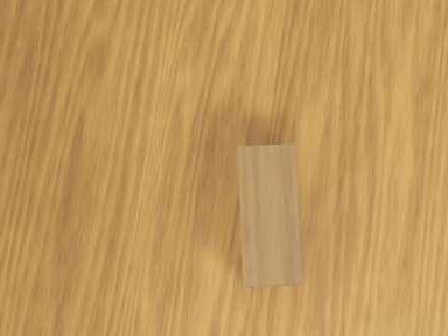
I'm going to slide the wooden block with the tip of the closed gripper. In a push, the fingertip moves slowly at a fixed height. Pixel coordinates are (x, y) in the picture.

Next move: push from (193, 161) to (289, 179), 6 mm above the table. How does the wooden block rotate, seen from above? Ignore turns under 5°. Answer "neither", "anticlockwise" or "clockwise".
clockwise
